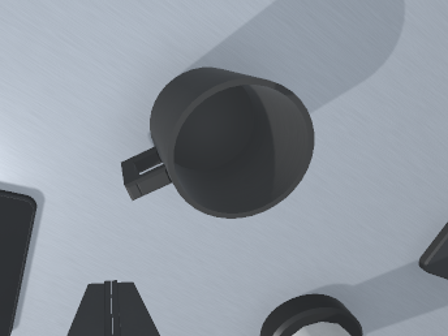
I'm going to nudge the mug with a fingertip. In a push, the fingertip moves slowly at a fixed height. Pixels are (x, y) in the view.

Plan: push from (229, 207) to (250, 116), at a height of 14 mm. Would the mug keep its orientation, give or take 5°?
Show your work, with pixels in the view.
In the view, it goes mostly up.
The center of mass is at (208, 136). Projected to the push's height, it's at (200, 129).
The push's line passes right of the center of mass.
Pushing up, right of the center of mass, turns it counterclockwise.
Answer: No.
